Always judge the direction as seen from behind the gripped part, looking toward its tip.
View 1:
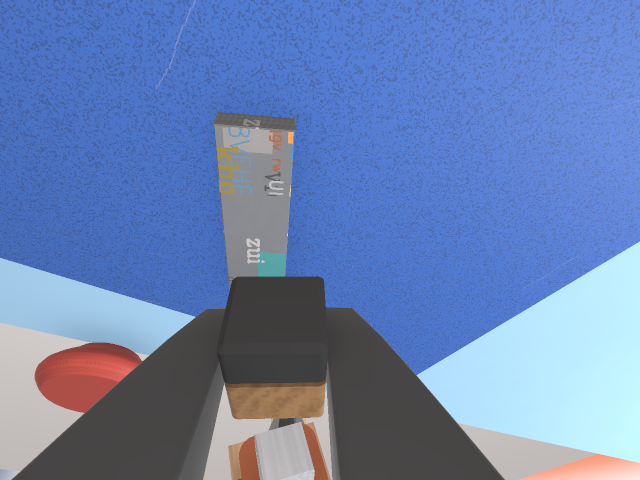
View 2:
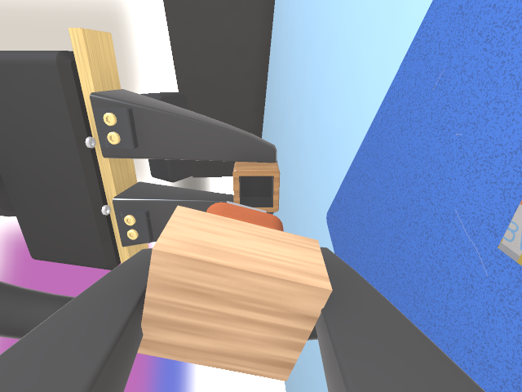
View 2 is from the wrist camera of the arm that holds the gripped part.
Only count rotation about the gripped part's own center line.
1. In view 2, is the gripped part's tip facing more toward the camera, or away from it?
away
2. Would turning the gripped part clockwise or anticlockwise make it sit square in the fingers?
anticlockwise
